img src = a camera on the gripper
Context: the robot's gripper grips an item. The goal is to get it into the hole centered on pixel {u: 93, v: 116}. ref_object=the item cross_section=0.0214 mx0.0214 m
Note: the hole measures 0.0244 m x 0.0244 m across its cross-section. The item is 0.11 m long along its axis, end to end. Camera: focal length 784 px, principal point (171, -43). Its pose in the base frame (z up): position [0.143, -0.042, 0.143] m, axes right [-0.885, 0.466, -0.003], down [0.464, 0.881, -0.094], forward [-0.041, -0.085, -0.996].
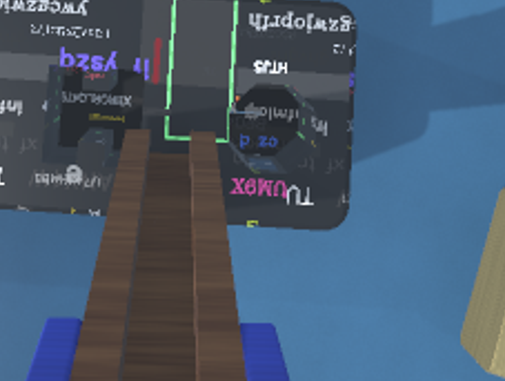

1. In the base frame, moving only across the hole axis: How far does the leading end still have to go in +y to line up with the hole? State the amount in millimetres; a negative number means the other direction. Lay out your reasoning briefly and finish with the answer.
Move right ≈ -19.1 mm, along [-0.88, 0.47, 0.00]
Move down in the image ≈ -12.7 mm, along [0.47, 0.88, 0.00]
y: -19.1 × 0.47 + -12.7 × 0.88 = -20.2 mm
Final answer: -20.2
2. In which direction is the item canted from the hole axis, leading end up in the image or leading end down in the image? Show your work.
Leading end at (169, 171)
50 mm back along its center line: (164, 274)
If it were straight, that would be at (167, 220)
The difference has a component of 54.8 px down in the image
At about 5.72 px/mm, that's 54.8 / 5.72 = 9.6 mm
Its back end leans asin(9.6 / 50) = 11° that way, so its leading end points up in the image
Final answer: up
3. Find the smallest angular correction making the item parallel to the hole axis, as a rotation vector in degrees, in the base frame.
[9, -6, 0]
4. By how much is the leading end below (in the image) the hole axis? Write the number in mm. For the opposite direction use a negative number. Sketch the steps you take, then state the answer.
Leading end at (169, 171), hole at (93, 116)
Gap along the axis ≈ 4.7 mm
Pushed straight in, it lands at (169, 168)
Its miss has a component of 51.5 px down in the image
Scale that way ≈ 4.07 px/mm
Offset = 51.5 / 4.07 = 12.7 mm
Final answer: 12.7
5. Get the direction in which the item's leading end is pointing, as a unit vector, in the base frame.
[-0.10, -0.16, -0.98]
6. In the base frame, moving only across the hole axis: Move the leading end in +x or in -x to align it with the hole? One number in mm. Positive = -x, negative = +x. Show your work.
Move right ≈ -19.1 mm, along [-0.88, 0.47, 0.00]
Move down in the image ≈ -12.7 mm, along [0.47, 0.88, 0.00]
x: -19.1 × -0.88 + -12.7 × 0.47 = 10.8 mm
Final answer: -10.8
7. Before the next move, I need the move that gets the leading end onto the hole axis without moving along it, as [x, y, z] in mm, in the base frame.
[11.0, -20.1, 0.0]
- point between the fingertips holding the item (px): (159, 373)
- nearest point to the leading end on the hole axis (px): (91, 118)
